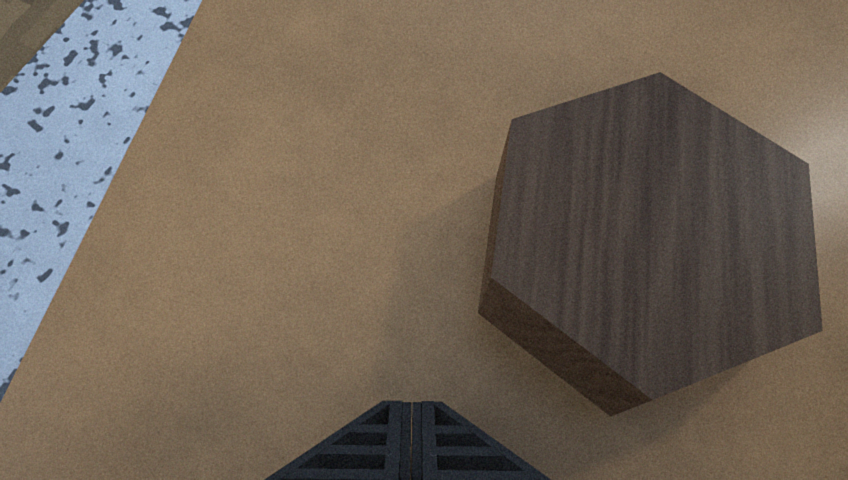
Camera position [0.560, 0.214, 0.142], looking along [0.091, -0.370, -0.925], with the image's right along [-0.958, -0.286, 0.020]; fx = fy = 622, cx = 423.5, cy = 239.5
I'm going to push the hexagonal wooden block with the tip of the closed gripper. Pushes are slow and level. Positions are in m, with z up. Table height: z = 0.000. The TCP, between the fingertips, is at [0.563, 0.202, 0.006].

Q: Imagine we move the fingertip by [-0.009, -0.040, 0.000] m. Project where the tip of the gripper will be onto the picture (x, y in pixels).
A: [501, 272]

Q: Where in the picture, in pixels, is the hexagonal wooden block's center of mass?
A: [635, 241]

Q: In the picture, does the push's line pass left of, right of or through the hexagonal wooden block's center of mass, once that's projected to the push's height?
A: Left of it

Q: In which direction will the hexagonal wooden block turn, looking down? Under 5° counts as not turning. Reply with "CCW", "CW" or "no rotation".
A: CW
